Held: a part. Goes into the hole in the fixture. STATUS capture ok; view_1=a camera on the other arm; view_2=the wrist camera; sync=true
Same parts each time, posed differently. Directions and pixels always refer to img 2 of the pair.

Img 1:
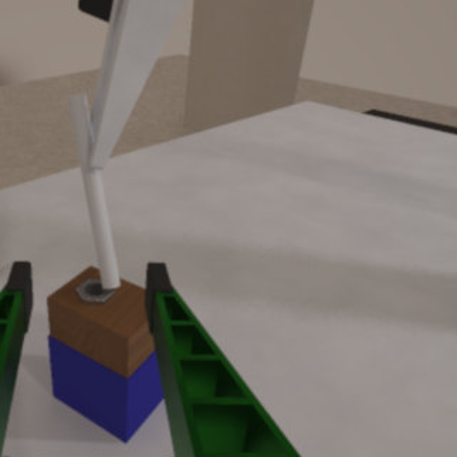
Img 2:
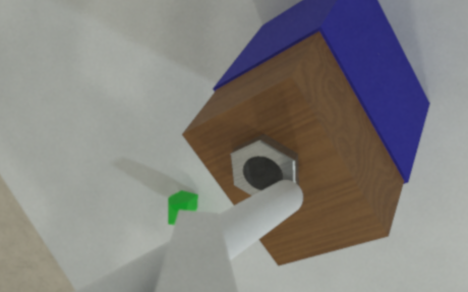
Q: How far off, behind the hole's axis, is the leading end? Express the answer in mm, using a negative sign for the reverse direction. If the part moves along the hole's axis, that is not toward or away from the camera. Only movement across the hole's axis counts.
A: 1
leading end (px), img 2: (286, 197)
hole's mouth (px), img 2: (262, 174)
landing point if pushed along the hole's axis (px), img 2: (289, 191)
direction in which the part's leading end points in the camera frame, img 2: [0.42, -0.29, 0.86]

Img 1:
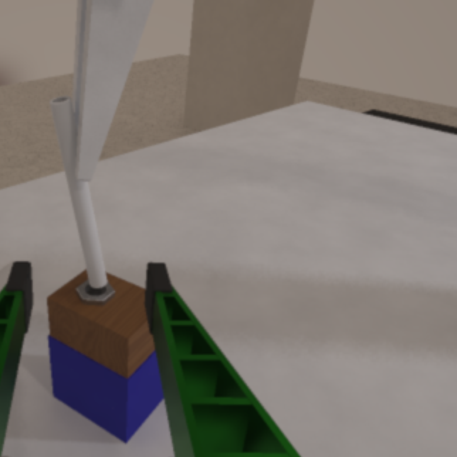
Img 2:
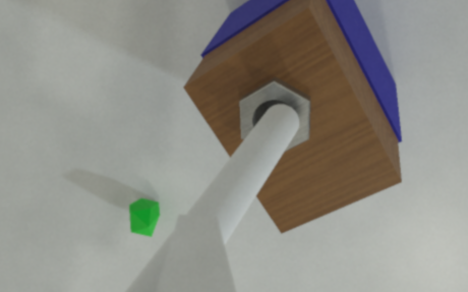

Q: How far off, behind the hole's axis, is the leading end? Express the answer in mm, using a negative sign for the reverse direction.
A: -2
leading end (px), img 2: (281, 121)
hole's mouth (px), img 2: (274, 121)
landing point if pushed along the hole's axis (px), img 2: (282, 117)
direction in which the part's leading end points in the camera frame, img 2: [0.38, -0.57, 0.73]

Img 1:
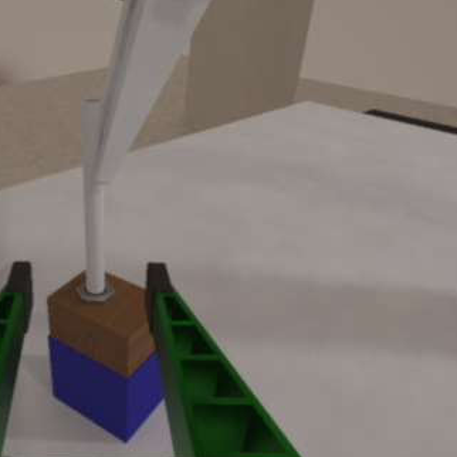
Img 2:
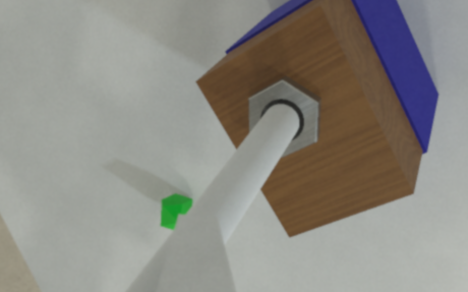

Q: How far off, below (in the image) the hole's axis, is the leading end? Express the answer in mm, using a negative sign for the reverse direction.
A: 0
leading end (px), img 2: (281, 121)
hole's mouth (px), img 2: (282, 121)
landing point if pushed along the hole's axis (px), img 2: (282, 121)
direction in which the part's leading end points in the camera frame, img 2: [0.38, -0.57, 0.73]

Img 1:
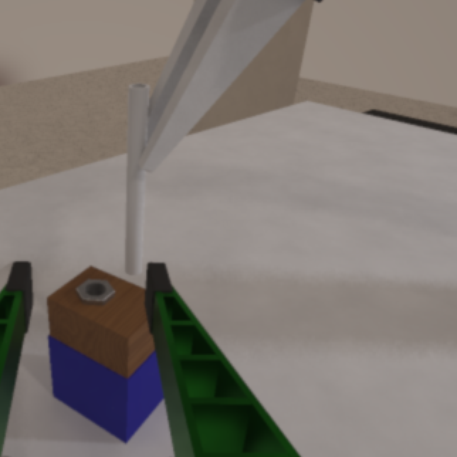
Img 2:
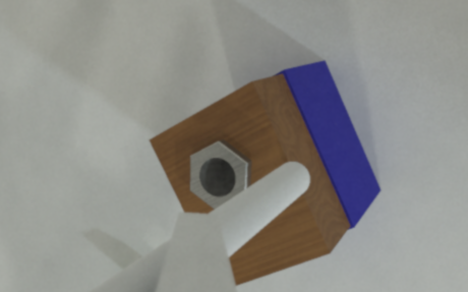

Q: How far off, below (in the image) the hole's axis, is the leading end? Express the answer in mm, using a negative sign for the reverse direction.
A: -3
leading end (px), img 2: (293, 178)
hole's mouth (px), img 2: (217, 177)
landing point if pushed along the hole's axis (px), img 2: (296, 176)
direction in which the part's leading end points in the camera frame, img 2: [0.44, -0.36, 0.82]

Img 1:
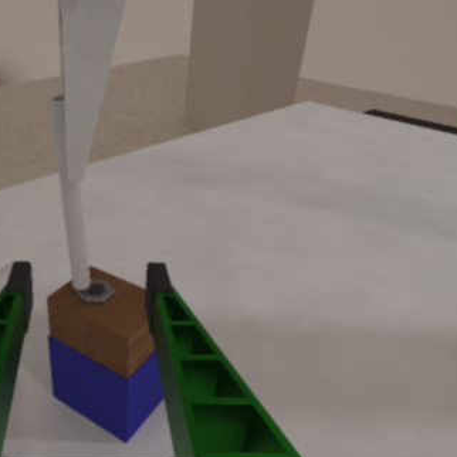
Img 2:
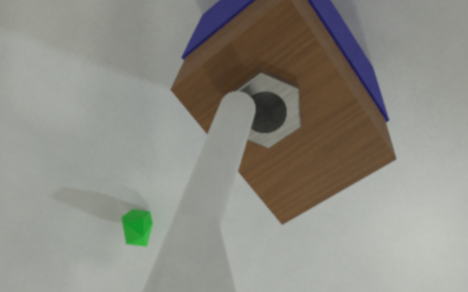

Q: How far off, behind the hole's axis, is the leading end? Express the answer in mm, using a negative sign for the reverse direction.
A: -2
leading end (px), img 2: (237, 108)
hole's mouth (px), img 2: (264, 112)
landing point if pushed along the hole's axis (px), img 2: (238, 103)
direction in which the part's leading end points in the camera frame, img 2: [0.20, -0.63, 0.75]
